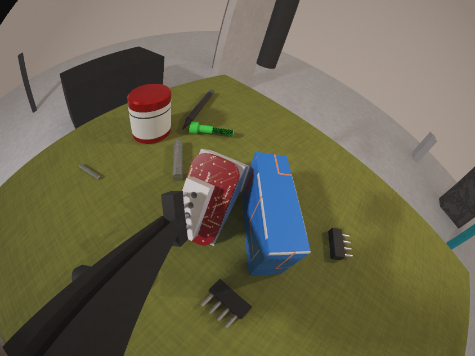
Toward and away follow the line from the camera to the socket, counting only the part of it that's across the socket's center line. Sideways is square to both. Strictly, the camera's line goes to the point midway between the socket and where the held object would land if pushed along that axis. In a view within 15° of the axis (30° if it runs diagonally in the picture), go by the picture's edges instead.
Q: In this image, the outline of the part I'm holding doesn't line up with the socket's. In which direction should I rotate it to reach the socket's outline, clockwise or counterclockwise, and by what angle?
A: Clockwise, 24°.
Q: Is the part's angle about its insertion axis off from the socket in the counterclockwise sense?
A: Yes.
